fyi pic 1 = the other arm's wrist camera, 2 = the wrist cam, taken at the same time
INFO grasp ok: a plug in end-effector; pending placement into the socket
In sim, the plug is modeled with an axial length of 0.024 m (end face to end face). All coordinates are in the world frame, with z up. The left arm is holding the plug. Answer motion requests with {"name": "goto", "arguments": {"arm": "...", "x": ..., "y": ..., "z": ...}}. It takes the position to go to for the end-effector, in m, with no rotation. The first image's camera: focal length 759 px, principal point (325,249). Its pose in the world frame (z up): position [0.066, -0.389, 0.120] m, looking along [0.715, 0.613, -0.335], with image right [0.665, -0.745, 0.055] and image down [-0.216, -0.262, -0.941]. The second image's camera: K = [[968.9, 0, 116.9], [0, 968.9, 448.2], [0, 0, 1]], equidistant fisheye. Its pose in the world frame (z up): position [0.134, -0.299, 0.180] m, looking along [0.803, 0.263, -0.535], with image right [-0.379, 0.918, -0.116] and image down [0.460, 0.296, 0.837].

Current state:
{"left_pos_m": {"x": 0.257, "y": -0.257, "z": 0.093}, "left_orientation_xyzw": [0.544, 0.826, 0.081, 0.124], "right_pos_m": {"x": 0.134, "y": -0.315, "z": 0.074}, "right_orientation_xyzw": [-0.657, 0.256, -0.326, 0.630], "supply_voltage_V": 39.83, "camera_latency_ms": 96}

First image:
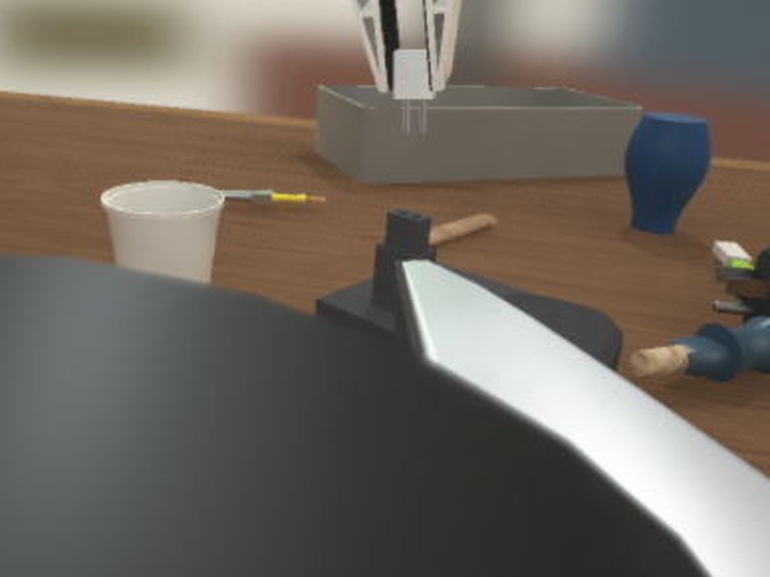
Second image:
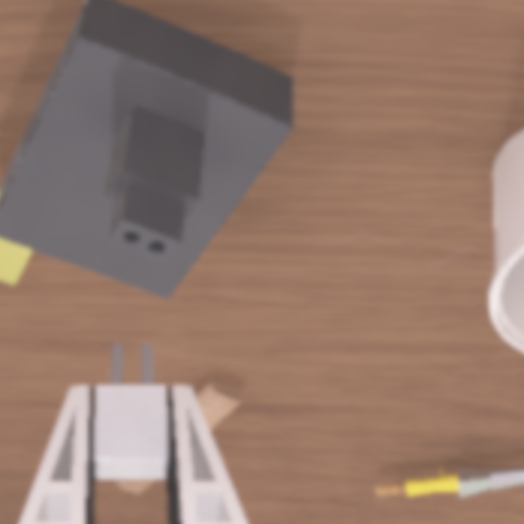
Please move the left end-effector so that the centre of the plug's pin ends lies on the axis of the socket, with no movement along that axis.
{"name": "goto", "arguments": {"arm": "left", "x": 0.258, "y": -0.257, "z": 0.093}}
